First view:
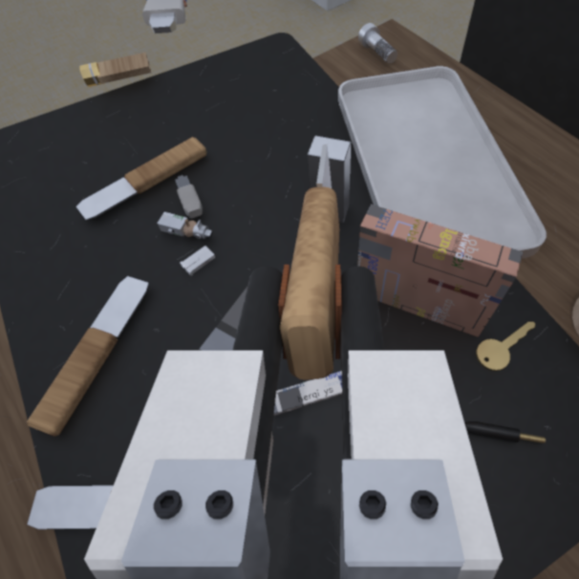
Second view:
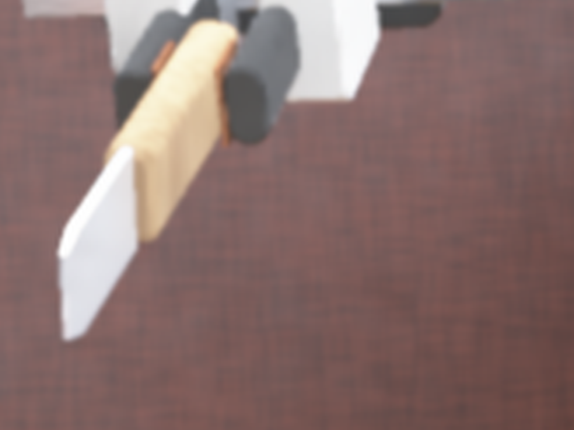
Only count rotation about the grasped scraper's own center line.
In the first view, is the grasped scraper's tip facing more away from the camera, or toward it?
Away
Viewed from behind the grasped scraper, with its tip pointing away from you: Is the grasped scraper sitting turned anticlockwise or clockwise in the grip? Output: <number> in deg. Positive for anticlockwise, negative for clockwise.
5
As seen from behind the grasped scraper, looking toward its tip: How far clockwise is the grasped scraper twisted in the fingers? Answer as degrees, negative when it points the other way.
-5
